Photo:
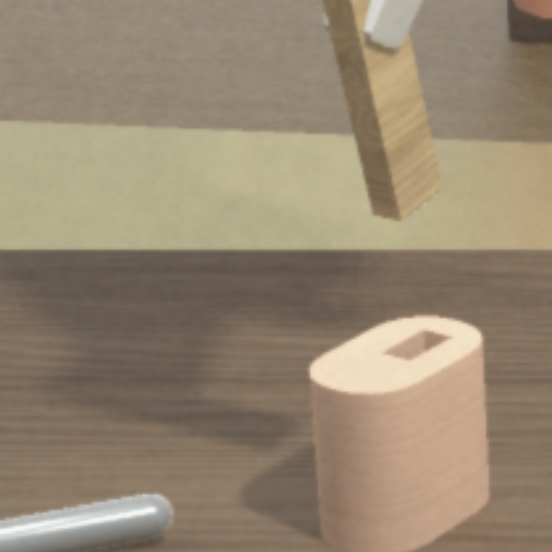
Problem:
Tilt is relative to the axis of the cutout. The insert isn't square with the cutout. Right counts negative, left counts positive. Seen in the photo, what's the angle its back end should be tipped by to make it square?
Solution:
-8°
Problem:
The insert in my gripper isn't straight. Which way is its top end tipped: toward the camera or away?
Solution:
Toward the camera.
